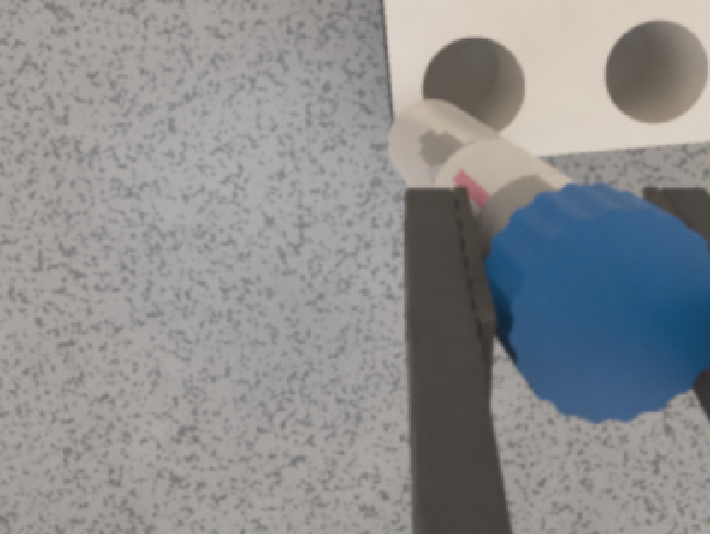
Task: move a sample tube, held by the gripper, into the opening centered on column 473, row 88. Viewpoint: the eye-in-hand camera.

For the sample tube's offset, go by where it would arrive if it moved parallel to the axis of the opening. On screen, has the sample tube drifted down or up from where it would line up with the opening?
Down

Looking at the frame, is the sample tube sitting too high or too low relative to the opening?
Too low

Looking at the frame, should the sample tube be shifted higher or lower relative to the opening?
Higher

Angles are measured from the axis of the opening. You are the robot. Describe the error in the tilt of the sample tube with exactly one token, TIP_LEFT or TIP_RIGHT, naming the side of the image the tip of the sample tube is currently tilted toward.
TIP_LEFT

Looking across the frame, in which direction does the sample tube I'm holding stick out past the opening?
To the left.

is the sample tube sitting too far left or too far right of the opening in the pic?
too far left

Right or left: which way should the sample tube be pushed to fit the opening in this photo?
It should be pushed to the right.
